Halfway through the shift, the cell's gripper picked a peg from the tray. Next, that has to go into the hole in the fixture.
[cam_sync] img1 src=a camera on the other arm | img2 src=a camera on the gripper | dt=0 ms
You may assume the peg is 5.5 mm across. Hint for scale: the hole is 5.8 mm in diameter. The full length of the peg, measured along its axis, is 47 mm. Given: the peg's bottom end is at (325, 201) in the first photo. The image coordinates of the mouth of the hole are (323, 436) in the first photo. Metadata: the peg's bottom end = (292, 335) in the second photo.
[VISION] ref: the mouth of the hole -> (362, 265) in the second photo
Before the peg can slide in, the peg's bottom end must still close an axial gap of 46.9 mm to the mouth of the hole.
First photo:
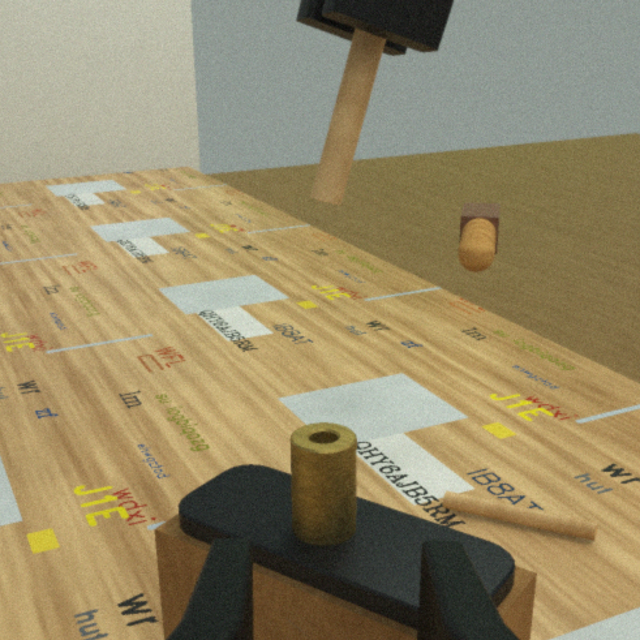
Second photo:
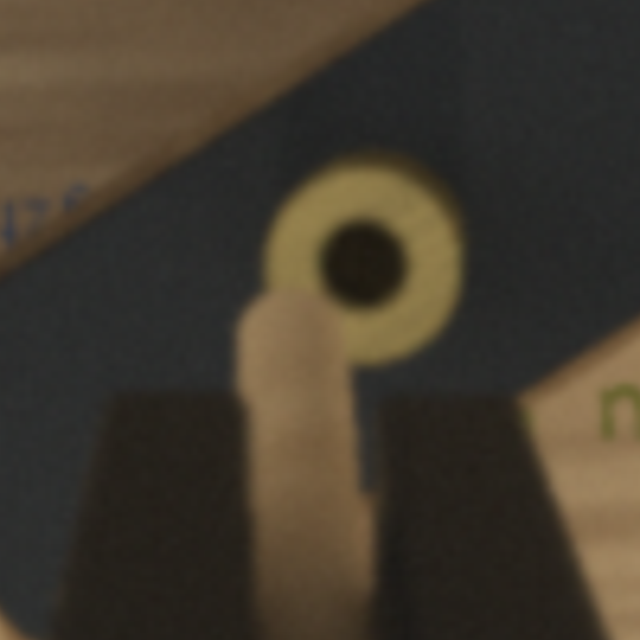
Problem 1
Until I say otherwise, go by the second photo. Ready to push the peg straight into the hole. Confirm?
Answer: Not yet. Swing the peg's rear end 5° to the left and 19° toward the top of the picture, pivoting on its tip. Move the peg 1.7 mm to the right. Then slide it straight in.
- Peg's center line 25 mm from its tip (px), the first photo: (364, 58)
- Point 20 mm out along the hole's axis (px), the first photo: (322, 341)
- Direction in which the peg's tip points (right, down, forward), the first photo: [-0.26, 0.95, 0.18]
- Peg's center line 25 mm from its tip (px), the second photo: (306, 572)
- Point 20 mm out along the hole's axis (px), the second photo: (348, 292)
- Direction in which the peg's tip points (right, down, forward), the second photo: [0.00, -0.28, 0.96]
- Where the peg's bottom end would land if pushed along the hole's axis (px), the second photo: (337, 263)
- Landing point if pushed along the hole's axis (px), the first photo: (326, 439)
